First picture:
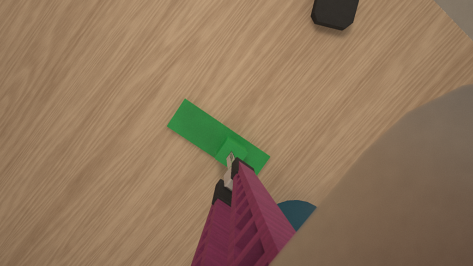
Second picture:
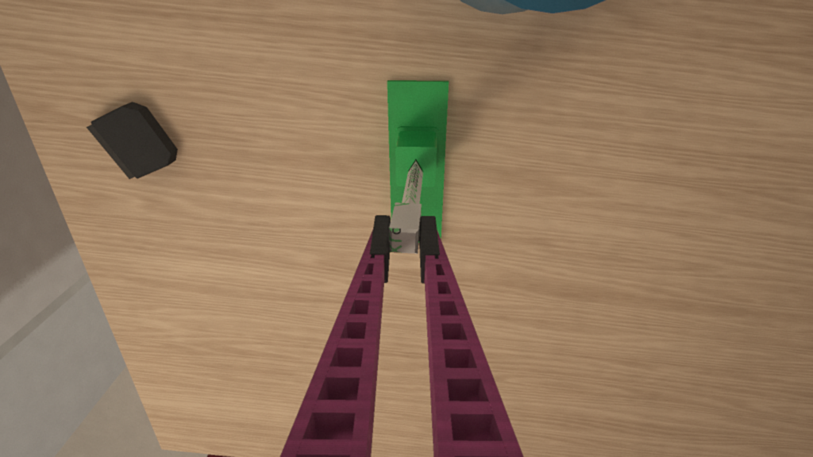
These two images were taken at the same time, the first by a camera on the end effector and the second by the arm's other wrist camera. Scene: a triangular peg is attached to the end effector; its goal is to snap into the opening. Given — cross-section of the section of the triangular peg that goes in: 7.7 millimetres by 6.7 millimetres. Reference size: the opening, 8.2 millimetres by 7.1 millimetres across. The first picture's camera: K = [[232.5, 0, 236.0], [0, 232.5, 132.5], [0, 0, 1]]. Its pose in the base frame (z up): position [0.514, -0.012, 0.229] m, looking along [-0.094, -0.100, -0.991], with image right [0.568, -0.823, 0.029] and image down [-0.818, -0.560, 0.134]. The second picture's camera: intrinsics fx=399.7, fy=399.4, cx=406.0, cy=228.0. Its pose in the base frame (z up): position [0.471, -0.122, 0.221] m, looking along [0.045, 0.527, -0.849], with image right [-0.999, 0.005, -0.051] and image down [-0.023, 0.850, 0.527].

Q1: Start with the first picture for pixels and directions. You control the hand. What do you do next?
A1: Tilt the triangular peg's tail end 2 deg left, pivoting on its tip. Then push it straight in.
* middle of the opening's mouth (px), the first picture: (231, 155)
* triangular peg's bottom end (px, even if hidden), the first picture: (231, 156)
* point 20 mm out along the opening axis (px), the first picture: (231, 161)
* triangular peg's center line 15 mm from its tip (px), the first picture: (231, 160)
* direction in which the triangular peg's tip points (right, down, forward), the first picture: [-0.07, -0.13, 0.99]
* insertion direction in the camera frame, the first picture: [-0.03, -0.13, 0.99]
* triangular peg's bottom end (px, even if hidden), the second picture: (415, 168)
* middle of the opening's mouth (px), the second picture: (415, 167)
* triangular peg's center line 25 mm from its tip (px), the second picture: (412, 188)
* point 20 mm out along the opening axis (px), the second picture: (414, 184)
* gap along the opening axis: 1.4 mm
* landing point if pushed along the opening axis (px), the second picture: (415, 167)
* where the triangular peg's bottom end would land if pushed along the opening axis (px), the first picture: (231, 155)
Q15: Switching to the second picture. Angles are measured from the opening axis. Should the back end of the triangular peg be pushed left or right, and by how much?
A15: Right, 2°
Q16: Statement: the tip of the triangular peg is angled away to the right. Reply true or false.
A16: true
